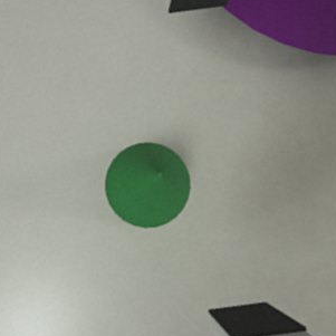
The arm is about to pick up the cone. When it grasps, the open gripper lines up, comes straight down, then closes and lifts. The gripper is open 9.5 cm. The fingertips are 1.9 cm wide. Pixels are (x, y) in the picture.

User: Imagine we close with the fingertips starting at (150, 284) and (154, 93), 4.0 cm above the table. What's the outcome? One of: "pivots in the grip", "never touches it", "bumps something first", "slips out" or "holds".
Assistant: holds
